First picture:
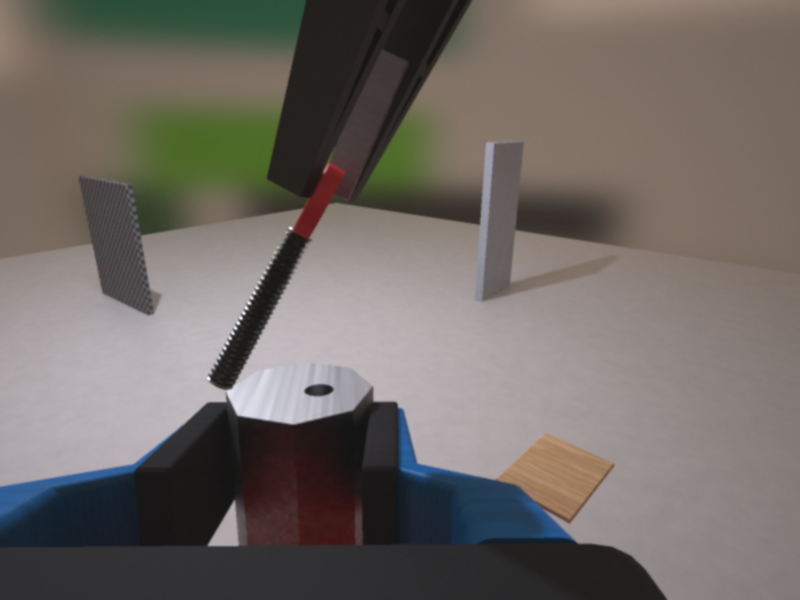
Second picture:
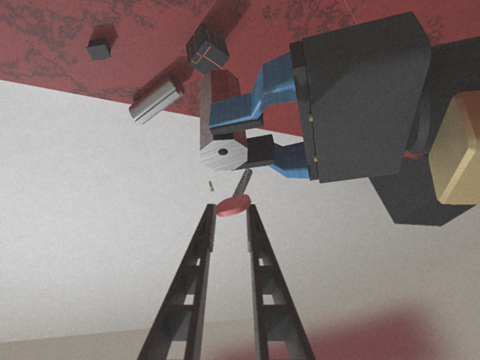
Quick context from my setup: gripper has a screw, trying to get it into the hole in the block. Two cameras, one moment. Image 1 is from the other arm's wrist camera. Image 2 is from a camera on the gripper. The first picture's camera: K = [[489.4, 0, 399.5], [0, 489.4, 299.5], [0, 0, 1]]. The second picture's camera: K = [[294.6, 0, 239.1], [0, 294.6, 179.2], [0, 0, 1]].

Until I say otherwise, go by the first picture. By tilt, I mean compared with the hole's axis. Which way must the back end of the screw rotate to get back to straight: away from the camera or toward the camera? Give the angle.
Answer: Toward the camera, 3.7°

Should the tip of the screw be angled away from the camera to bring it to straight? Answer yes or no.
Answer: yes

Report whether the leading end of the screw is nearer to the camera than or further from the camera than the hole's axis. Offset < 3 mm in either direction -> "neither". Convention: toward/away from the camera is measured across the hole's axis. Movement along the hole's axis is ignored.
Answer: nearer

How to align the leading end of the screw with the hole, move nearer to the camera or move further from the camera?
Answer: further

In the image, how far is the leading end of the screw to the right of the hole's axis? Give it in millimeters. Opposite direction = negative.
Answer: -17.9

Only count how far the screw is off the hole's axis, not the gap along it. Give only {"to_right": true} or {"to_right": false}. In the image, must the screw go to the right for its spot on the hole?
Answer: {"to_right": true}

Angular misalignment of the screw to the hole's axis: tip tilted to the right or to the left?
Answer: left

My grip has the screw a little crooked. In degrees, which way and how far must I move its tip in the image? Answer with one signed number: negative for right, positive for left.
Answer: -30.3°
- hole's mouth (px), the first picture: [319, 390]
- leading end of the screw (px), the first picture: [219, 383]
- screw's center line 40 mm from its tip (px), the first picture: [327, 182]
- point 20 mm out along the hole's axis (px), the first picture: [315, 293]
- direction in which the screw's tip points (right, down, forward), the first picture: [-0.48, 0.88, 0.03]
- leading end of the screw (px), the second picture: [248, 171]
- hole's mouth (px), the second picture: [223, 151]
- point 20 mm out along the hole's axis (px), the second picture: [224, 180]
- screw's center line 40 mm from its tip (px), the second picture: [231, 209]
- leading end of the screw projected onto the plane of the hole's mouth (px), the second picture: [247, 163]
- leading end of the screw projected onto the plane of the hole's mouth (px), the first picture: [222, 414]

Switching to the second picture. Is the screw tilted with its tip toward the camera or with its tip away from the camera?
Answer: It's tilted 26.0° with its tip away from the camera.

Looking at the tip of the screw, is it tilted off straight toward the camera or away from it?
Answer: Away
